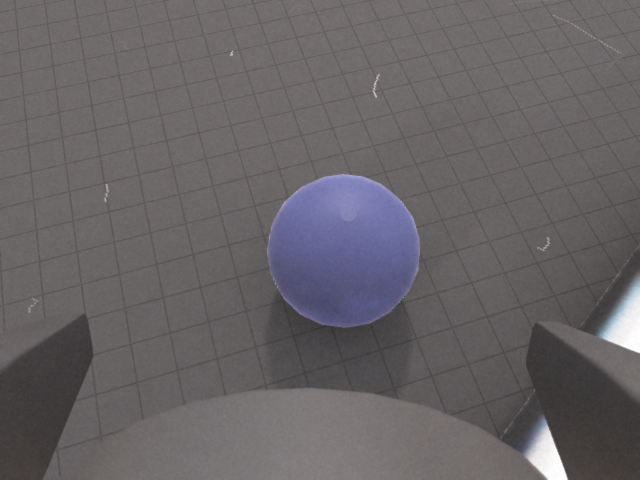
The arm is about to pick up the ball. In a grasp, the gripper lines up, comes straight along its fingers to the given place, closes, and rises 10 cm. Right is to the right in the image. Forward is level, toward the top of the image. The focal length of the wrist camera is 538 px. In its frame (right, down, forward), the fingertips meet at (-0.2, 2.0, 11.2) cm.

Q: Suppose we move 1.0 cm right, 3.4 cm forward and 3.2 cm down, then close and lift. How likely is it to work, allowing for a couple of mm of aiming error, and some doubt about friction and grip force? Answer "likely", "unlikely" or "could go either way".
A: likely

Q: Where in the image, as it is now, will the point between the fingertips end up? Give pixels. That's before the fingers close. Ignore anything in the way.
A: (344, 253)

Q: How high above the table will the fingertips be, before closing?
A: 2.6 cm
